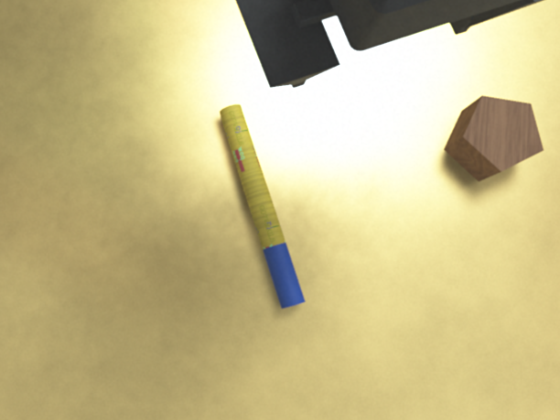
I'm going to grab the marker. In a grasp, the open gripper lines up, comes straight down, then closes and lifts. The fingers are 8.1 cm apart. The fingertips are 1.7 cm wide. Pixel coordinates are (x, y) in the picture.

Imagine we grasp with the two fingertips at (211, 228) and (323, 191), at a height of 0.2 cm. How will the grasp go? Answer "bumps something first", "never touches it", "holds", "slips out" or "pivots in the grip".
holds
